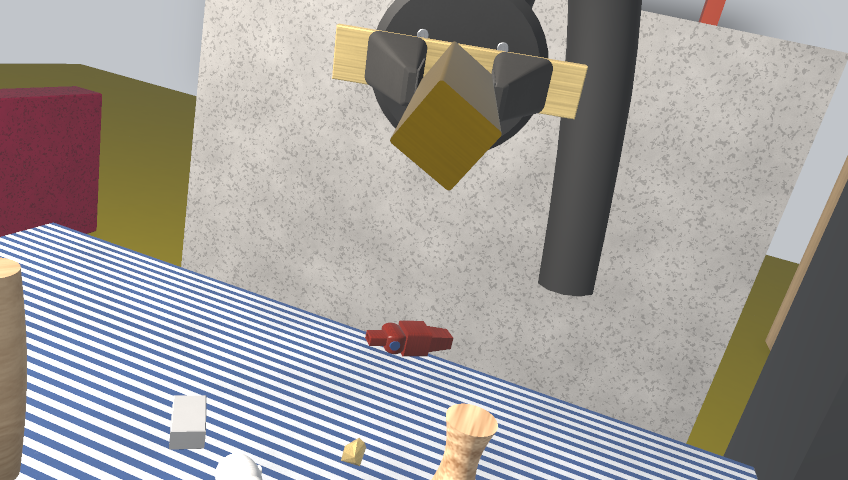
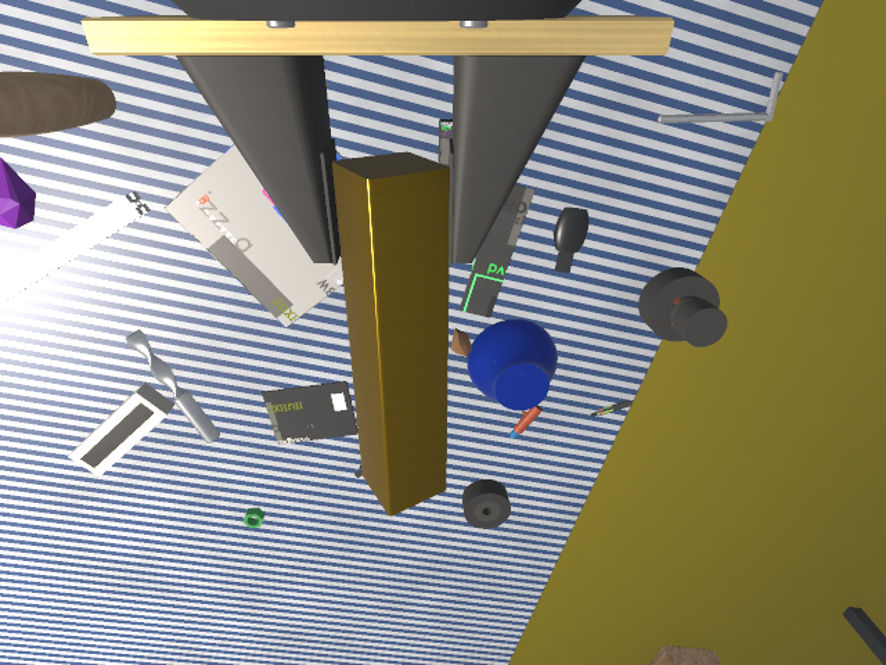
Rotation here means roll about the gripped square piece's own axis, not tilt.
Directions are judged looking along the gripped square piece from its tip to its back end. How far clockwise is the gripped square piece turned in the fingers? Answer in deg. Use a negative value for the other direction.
31.6
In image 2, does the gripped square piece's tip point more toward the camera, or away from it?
away
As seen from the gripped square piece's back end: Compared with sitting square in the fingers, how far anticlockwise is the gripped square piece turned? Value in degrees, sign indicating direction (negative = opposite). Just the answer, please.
31.6
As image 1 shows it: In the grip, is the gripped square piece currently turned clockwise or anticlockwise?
clockwise
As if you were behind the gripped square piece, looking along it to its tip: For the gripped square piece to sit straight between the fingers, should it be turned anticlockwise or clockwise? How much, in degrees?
31.6° clockwise
